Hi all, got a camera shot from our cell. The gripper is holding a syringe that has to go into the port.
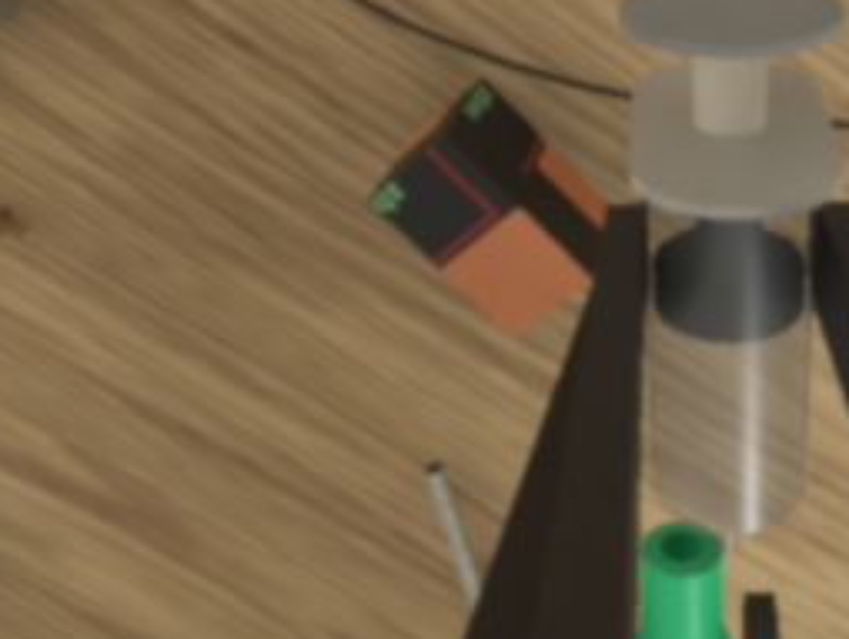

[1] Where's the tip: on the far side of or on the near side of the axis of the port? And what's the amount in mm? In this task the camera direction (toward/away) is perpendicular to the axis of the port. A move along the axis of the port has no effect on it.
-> near side, 0.8 mm

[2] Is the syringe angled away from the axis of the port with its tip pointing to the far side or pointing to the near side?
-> far side

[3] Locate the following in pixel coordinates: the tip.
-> (727, 548)

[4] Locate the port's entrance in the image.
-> (681, 546)

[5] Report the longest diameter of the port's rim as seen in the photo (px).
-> 45 px

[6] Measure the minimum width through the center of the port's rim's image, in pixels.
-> 30 px

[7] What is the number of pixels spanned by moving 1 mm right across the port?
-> 6.6

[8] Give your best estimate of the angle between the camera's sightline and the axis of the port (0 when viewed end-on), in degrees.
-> 51.0°

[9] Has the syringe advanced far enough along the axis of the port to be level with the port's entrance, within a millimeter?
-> yes

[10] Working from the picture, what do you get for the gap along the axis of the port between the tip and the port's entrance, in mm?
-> 0.3 mm

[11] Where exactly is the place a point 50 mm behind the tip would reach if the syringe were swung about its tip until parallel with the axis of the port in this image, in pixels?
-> (728, 244)

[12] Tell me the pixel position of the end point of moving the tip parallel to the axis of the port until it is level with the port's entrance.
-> (727, 550)

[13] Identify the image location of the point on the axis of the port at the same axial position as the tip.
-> (681, 544)
